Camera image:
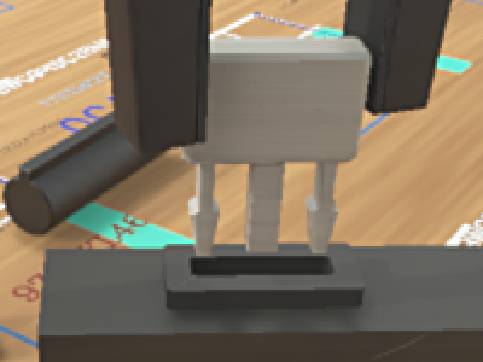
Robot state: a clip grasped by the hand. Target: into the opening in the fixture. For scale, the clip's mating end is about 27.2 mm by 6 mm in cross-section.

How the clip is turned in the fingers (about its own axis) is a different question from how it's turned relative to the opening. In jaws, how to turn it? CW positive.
-18°
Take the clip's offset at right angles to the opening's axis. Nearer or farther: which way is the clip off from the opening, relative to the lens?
Nearer
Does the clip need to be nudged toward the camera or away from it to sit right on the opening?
Away from it
